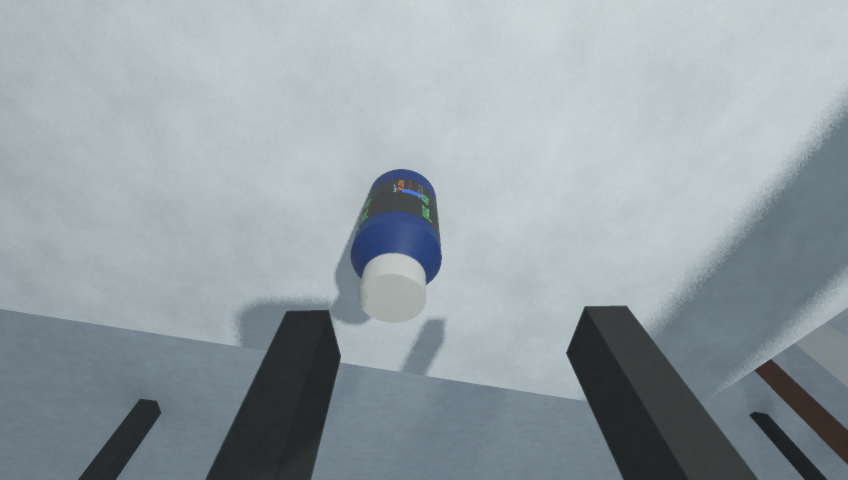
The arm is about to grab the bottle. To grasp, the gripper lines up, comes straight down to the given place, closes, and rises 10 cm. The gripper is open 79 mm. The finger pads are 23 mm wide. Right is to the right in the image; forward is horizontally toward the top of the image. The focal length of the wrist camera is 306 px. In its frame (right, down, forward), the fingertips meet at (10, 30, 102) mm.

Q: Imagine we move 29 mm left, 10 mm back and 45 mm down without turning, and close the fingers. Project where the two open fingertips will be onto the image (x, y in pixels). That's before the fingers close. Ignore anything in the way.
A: (299, 267) and (466, 265)

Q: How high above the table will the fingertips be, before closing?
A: 66 mm

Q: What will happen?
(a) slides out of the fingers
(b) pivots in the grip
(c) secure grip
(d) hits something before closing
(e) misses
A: c

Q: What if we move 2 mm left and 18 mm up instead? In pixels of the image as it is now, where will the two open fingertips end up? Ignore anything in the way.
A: (315, 381) and (590, 376)

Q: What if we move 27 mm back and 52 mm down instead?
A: (367, 284) and (517, 282)

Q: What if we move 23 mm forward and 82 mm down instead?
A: (365, 172) and (519, 170)

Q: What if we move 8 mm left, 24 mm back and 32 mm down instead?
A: (343, 308) and (512, 305)

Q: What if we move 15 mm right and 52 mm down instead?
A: (393, 242) and (559, 240)

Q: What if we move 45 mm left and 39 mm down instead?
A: (254, 259) and (433, 256)

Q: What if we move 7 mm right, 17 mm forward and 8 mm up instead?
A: (346, 313) and (627, 309)

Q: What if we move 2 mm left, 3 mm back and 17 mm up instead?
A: (319, 383) and (586, 379)
